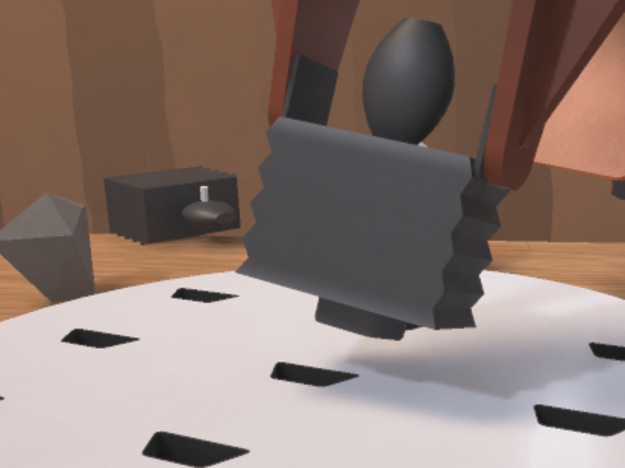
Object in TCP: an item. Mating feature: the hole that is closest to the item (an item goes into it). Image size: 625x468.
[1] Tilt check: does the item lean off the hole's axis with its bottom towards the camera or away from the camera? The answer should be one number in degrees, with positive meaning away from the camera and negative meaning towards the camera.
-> -10.2
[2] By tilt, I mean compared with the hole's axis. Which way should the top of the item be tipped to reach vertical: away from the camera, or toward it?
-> toward
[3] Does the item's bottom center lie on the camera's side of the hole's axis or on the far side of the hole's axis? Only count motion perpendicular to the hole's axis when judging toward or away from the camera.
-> Camera's side
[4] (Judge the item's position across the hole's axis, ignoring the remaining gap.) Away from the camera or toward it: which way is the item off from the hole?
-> toward
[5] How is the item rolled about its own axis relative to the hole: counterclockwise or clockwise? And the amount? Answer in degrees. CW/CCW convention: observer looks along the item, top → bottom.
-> Counterclockwise, 1.5°
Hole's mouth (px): (307, 375)
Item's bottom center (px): (350, 328)
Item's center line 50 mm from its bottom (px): (406, 89)
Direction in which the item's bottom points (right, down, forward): [-0.23, 0.97, 0.08]
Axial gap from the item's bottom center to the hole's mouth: 12.4 mm
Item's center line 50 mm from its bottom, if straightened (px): (340, 79)
